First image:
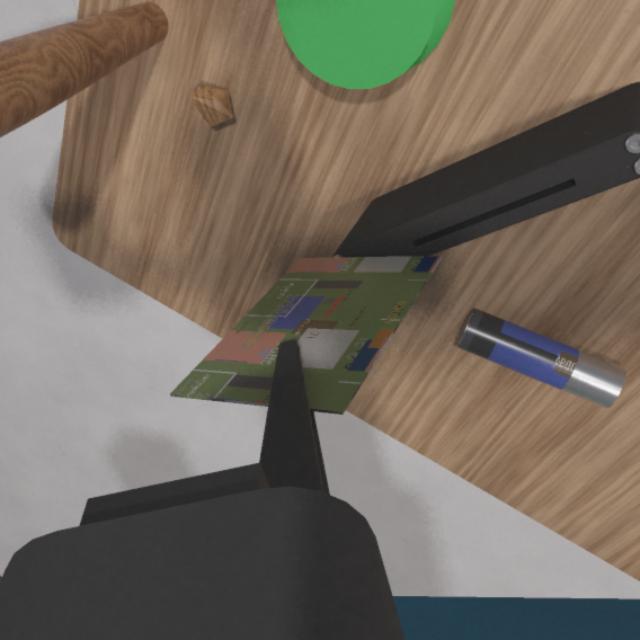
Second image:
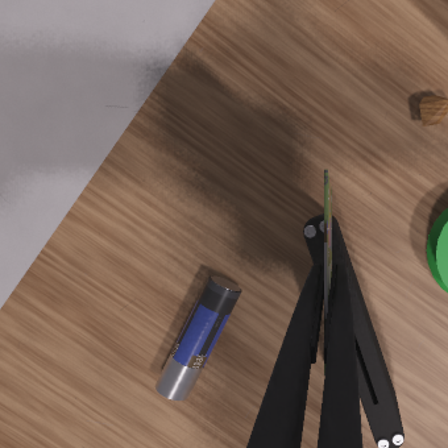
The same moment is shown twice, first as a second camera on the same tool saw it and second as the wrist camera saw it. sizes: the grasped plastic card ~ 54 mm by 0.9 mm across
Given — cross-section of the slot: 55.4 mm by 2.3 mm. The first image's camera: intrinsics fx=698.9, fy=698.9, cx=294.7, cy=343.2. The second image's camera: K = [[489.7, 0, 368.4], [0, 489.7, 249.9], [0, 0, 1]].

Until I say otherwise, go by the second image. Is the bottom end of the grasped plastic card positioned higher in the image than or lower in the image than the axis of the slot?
Higher
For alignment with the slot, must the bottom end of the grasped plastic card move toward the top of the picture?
No
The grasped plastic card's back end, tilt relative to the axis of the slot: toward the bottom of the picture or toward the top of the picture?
Up
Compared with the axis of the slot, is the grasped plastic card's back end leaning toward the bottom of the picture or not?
No
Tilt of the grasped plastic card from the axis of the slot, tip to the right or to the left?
Left
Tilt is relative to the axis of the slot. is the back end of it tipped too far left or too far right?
right
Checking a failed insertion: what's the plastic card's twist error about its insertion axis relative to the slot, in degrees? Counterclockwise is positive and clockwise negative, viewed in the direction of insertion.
-18.8°
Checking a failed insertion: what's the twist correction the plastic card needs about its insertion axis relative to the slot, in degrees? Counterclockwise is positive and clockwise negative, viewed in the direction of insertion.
18.8°
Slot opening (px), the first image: (488, 215)
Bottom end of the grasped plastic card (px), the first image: (367, 257)
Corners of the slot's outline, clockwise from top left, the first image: (412, 241), (573, 178), (576, 185), (415, 247)
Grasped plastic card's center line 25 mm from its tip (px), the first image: (339, 292)
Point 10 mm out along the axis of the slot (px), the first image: (482, 229)
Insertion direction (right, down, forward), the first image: [0.38, -0.57, 0.73]
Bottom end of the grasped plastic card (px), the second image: (331, 255)
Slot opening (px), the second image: (357, 348)
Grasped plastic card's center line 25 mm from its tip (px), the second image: (330, 258)
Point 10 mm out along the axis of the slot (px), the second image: (357, 355)
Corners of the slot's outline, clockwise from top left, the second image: (335, 292), (340, 290), (378, 403), (373, 405)
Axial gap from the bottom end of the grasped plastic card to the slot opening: 3.3 mm
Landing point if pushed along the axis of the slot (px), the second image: (331, 254)
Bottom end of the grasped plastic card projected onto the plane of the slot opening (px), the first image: (370, 253)
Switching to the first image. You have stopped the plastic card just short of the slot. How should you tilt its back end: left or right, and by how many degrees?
Right, 3.7°
